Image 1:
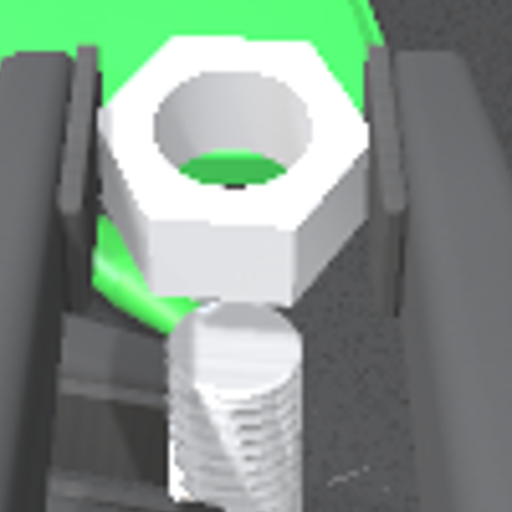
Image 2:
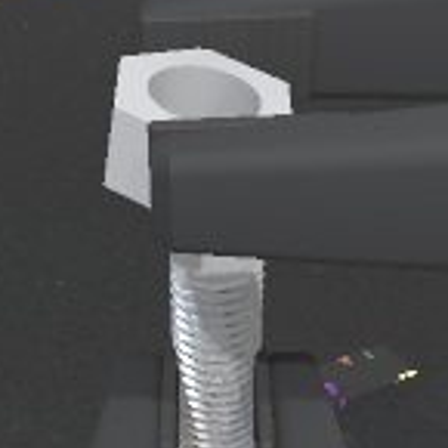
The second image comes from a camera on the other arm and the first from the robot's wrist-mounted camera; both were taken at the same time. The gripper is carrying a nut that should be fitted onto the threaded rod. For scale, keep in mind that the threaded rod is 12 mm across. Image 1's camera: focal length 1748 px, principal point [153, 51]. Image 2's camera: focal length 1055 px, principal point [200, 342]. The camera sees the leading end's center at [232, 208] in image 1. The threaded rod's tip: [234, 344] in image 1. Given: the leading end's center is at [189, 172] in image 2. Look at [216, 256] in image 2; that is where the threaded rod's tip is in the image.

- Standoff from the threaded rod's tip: 12.6 mm
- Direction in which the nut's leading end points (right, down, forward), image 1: [0.03, 0.70, 0.72]
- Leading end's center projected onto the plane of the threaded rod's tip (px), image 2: [192, 258]
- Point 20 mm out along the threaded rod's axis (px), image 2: [215, 114]
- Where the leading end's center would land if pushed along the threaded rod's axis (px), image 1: [232, 319]
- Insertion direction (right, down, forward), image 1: [0.03, 0.81, 0.58]
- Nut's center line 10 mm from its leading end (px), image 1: [232, 128]
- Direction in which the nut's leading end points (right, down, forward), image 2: [-0.17, 0.73, 0.66]
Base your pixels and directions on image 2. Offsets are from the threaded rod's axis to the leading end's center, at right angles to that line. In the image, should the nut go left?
No
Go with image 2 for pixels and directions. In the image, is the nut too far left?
Yes
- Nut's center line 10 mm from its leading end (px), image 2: [204, 95]
